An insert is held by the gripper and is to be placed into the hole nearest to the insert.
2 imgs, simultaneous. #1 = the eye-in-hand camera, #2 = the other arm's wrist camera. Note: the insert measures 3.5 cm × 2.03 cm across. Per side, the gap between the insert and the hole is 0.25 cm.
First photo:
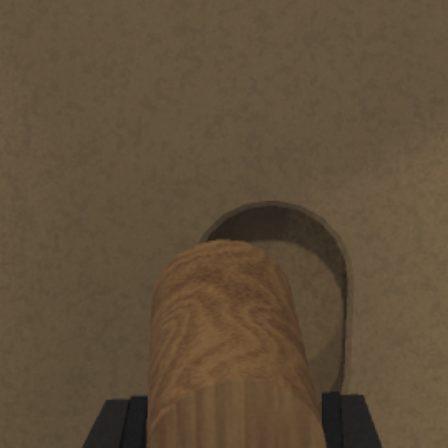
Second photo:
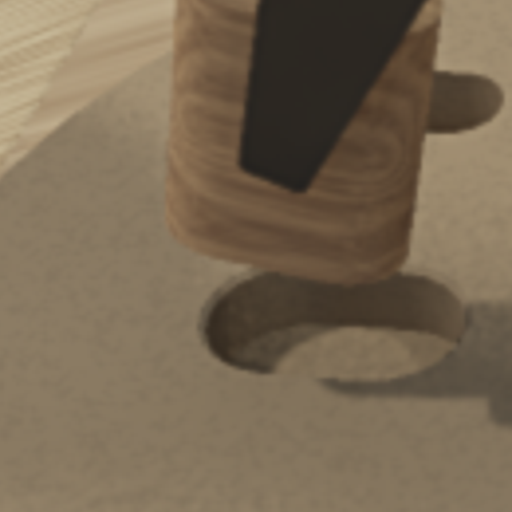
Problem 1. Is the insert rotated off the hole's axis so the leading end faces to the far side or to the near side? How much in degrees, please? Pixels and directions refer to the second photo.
Near side, 2°

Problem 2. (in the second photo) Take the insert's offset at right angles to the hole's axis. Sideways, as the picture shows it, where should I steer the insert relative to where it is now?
Further right

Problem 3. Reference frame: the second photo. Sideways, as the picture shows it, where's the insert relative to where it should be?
Too far left

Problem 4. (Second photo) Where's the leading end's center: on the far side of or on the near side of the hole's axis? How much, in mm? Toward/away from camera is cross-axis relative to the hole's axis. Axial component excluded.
Near side, 5 mm

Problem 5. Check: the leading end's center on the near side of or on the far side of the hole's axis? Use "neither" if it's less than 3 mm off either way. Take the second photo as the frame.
Near side

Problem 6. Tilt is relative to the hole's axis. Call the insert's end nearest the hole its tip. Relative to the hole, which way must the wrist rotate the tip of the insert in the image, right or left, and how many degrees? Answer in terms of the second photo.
Right, 14 degrees

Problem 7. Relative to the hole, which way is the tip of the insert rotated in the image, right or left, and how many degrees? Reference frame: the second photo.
Left, 14 degrees

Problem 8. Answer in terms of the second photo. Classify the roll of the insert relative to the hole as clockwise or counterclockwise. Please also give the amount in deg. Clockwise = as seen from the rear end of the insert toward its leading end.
Counterclockwise, 3°
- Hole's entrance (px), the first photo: [269, 328]
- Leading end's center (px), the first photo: [223, 351]
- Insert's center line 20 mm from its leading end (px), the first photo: [230, 428]
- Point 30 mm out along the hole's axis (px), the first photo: [263, 386]
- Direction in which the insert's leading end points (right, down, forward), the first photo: [-0.12, -0.24, 0.96]
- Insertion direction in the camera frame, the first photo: [-0.01, -0.02, 1.00]
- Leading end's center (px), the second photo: [287, 232]
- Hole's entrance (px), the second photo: [333, 317]
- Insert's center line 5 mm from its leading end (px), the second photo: [290, 202]
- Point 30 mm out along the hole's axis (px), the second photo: [301, 150]
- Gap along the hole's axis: 20 mm
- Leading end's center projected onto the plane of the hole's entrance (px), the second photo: [310, 343]
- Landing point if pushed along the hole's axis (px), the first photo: [231, 315]

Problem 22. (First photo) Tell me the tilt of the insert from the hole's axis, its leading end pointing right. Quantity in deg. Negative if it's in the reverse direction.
-6

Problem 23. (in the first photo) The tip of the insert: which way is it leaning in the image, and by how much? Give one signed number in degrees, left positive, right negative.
6°
